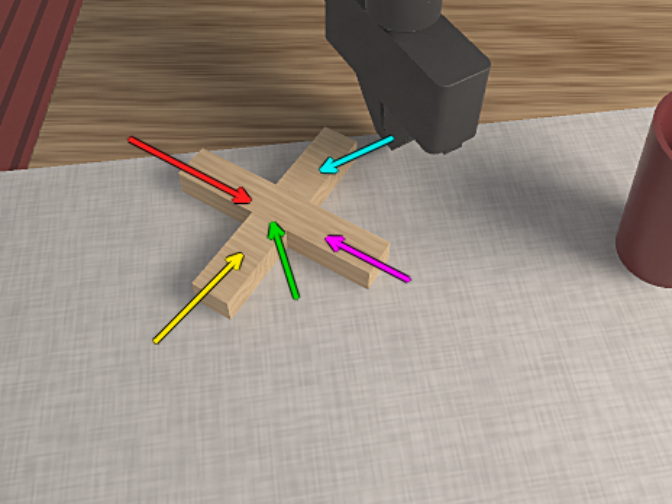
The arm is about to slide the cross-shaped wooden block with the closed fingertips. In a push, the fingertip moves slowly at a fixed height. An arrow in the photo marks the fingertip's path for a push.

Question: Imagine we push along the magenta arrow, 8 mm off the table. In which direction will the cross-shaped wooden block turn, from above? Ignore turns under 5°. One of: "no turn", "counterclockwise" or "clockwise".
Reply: no turn
